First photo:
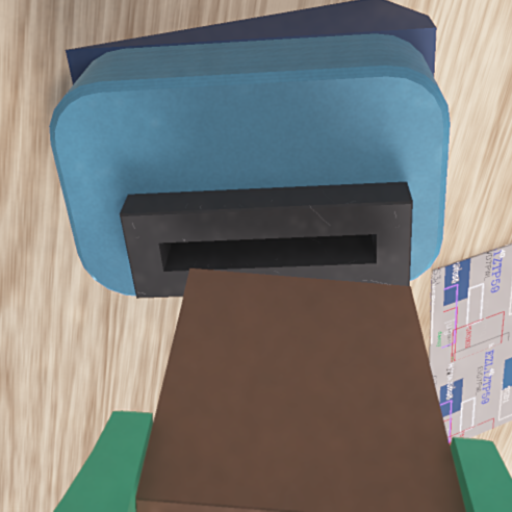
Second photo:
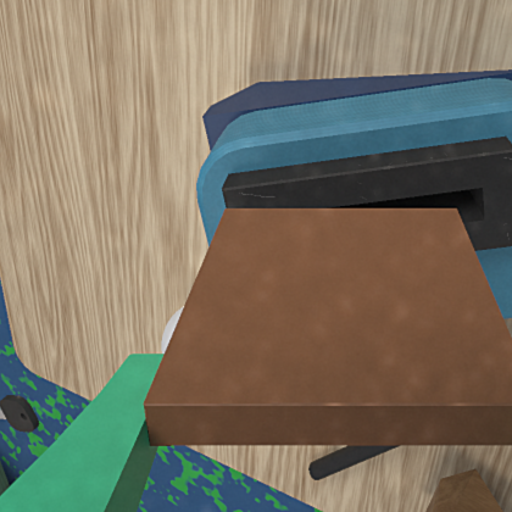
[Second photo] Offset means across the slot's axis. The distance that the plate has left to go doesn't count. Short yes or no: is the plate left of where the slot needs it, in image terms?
Yes
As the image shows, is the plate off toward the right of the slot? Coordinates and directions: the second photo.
No
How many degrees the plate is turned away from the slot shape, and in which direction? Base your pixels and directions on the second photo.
8° clockwise
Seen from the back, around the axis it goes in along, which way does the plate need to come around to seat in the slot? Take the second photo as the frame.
Counterclockwise
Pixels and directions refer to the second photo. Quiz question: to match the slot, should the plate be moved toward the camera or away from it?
Away from it
